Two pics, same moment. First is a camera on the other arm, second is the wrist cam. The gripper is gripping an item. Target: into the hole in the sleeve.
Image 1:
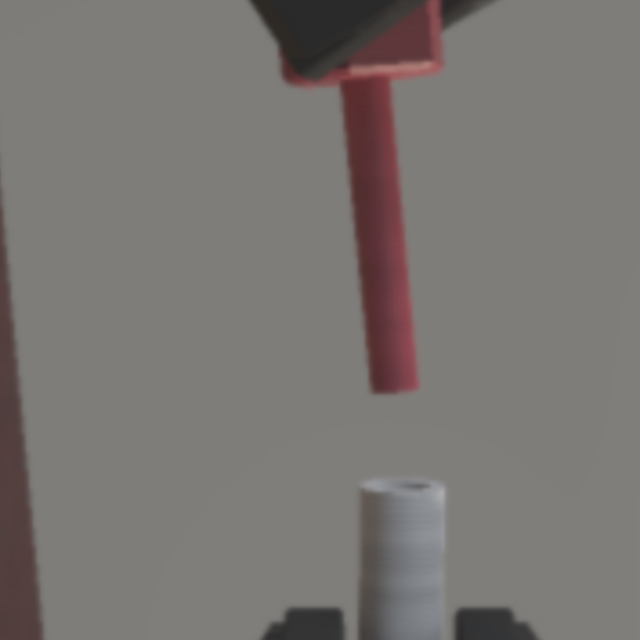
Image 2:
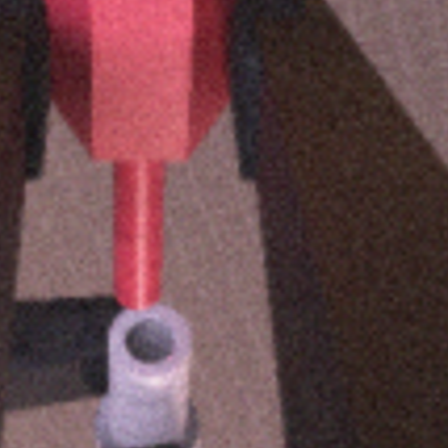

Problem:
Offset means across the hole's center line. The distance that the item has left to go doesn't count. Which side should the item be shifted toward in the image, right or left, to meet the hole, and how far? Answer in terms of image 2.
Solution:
Right, 1.3 mm
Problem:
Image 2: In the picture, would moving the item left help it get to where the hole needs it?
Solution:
No
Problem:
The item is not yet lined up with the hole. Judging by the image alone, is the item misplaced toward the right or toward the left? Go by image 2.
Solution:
Toward the left
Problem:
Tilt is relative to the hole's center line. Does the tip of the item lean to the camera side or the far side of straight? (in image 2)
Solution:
It leans to the camera side, by 6°.
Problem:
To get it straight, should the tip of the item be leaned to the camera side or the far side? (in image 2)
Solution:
Lean it 6° to the far side.
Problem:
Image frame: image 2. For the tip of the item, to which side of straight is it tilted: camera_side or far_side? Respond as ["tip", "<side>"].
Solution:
["tip", "camera_side"]
